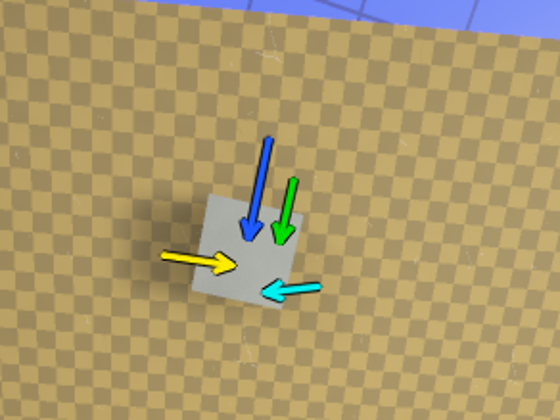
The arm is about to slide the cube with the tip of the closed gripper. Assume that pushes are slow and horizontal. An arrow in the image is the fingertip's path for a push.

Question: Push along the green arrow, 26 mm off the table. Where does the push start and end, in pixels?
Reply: From (293, 180) to (279, 241)

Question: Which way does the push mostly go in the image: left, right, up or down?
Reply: down

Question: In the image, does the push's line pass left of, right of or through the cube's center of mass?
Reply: Right of it

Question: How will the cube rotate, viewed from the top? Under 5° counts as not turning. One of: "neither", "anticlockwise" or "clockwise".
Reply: clockwise
